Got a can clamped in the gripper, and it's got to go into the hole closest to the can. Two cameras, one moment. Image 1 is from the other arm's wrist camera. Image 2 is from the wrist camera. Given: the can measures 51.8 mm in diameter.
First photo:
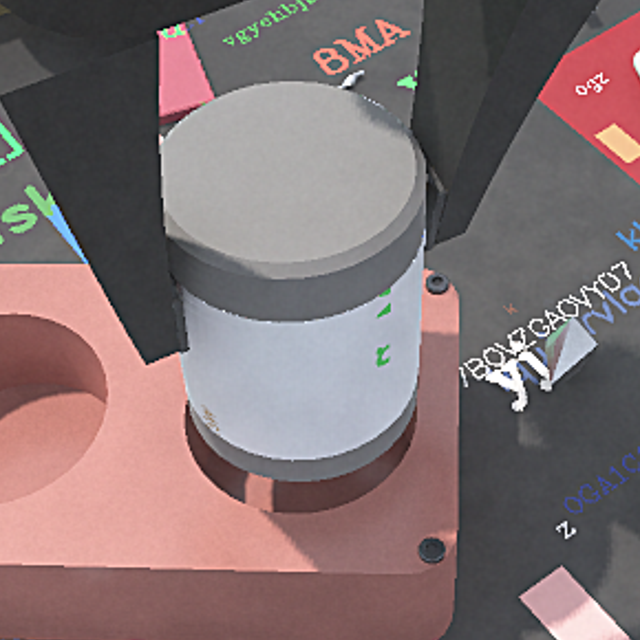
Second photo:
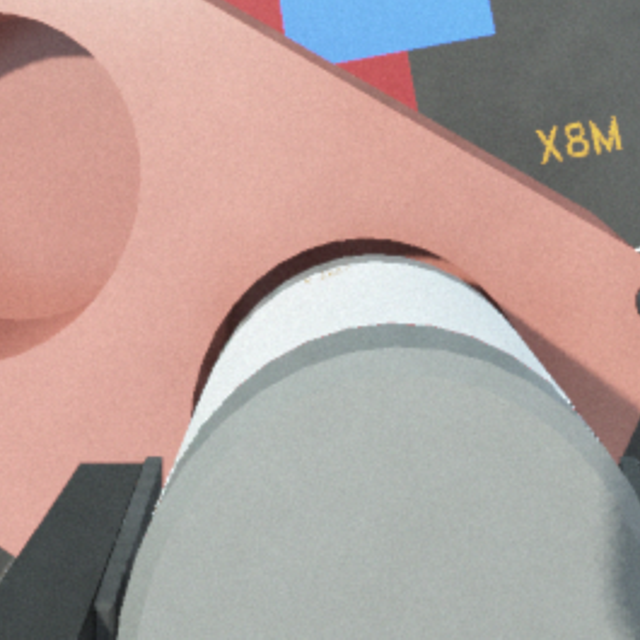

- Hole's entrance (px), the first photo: [300, 411]
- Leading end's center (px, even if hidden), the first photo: [303, 391]
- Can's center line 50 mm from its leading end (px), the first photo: [291, 238]
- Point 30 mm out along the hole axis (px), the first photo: [289, 335]
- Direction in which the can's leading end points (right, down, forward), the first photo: [0.01, 0.58, 0.81]
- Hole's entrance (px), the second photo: [365, 425]
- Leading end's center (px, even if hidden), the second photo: [373, 441]
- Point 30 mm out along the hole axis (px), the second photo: [360, 501]
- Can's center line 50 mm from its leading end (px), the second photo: [391, 581]
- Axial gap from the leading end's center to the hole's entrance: 8 mm
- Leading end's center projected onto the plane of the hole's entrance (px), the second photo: [373, 425]
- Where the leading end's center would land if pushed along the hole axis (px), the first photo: [305, 408]
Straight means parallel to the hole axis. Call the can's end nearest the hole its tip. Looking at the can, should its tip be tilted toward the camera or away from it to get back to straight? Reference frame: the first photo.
away
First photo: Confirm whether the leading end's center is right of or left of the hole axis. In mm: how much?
Right, 1 mm
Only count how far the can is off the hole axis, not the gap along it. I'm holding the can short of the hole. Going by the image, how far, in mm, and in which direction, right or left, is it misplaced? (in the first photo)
1 mm, right
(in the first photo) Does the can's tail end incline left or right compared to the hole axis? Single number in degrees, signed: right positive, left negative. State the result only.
+2
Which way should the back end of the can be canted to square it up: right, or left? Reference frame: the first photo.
It should be canted left.
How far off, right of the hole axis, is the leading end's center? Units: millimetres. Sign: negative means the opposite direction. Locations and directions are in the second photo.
+1
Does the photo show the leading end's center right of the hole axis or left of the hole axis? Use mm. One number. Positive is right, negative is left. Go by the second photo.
+1
